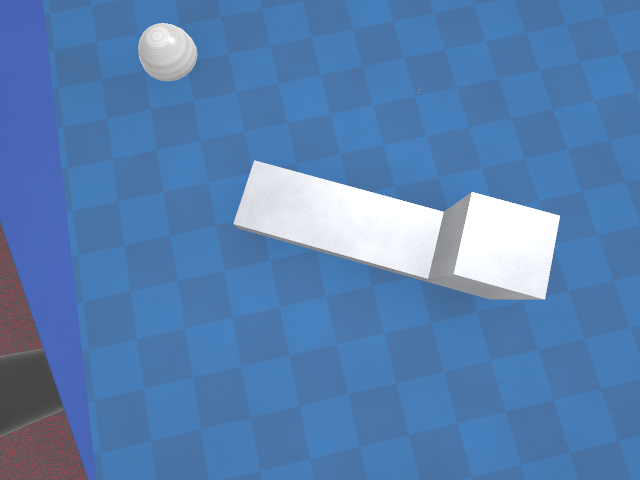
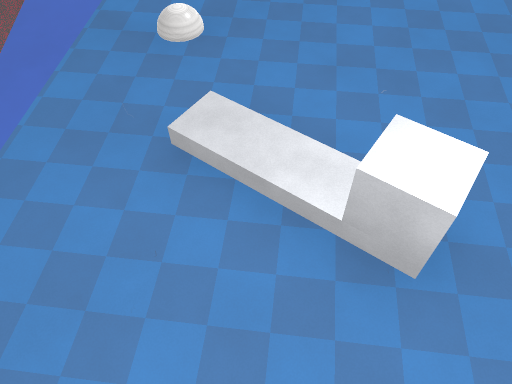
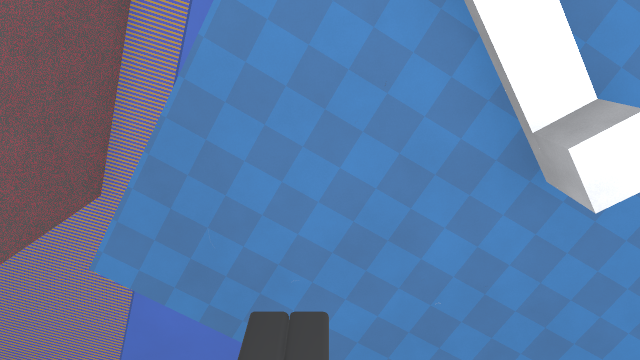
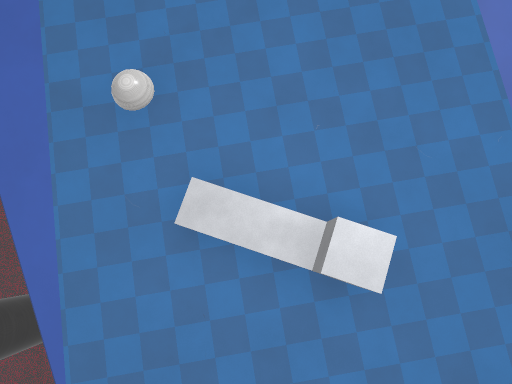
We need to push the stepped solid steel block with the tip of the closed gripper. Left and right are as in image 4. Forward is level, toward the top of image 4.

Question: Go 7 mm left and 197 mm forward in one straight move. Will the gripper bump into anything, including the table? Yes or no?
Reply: No
